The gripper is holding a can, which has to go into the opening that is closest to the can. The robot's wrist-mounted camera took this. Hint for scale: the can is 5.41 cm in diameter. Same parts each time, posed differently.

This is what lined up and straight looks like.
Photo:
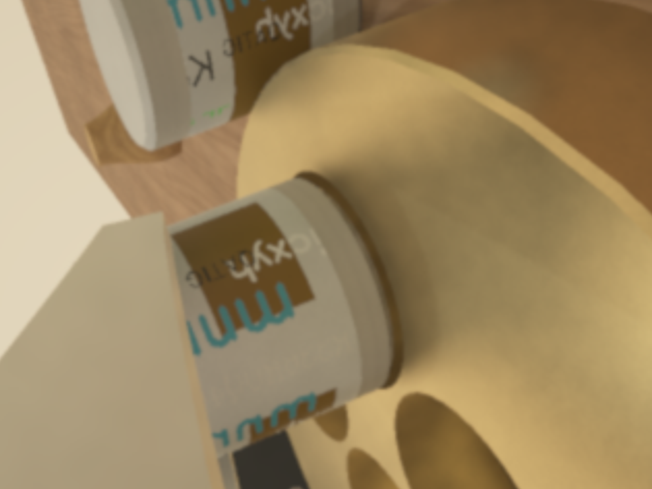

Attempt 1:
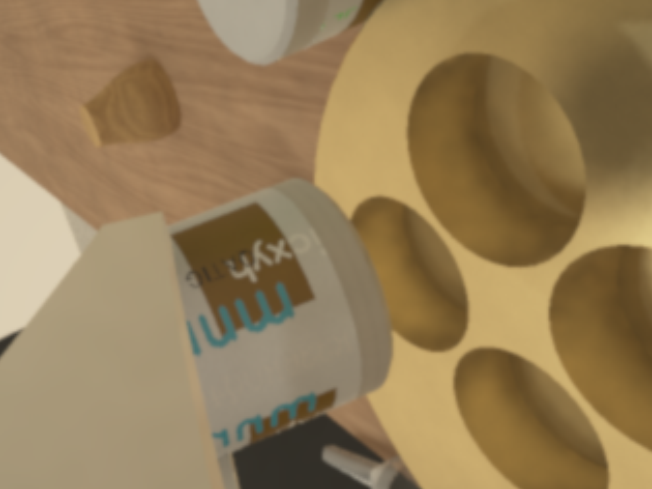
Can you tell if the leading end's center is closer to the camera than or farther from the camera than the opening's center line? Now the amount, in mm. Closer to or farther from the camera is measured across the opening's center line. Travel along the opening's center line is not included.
Farther, 5.6 mm
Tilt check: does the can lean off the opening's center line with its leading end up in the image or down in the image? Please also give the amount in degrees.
Down, 6 degrees
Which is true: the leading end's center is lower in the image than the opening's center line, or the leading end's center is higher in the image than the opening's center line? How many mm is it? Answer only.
Lower, 8.2 mm
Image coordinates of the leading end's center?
(335, 283)

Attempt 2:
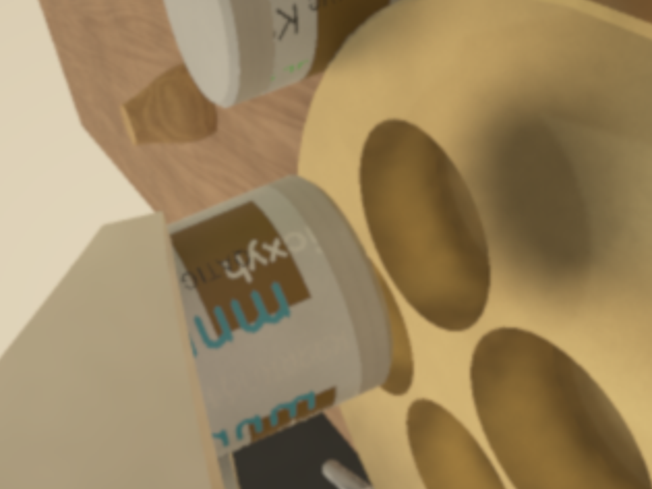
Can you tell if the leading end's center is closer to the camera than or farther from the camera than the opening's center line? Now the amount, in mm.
Closer, 5.6 mm
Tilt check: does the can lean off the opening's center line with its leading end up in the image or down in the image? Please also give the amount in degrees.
Up, 1 degree
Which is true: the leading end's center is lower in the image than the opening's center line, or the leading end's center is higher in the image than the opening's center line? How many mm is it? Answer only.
Lower, 4.1 mm
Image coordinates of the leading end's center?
(336, 279)

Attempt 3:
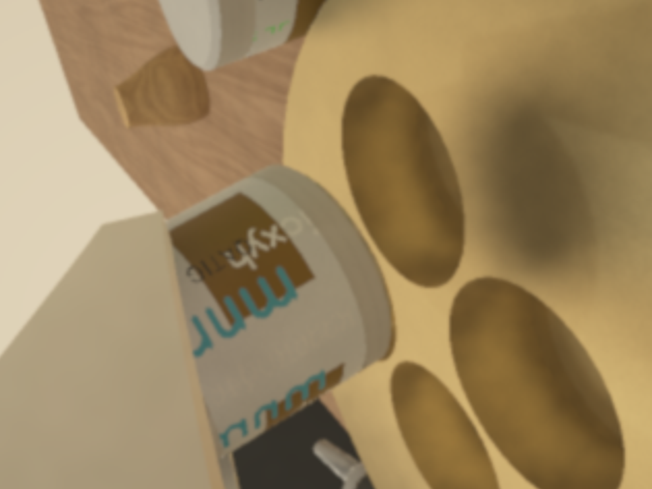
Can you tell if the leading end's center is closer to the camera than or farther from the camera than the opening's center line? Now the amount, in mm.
Closer, 3.9 mm
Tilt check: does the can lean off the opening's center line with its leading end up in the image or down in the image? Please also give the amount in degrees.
Up, 8 degrees
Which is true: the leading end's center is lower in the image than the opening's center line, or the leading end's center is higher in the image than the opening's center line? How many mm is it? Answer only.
Lower, 11.1 mm
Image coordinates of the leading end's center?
(322, 263)

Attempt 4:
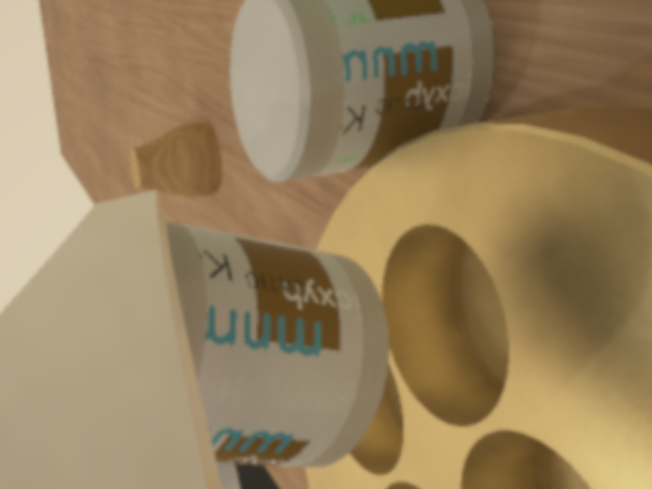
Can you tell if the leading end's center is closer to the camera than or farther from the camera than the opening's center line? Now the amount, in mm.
Closer, 3.7 mm
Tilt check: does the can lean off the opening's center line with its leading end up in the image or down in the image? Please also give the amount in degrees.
Down, 17 degrees
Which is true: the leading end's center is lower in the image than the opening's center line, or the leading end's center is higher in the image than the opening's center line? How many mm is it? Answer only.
Lower, 2.2 mm
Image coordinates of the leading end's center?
(322, 360)
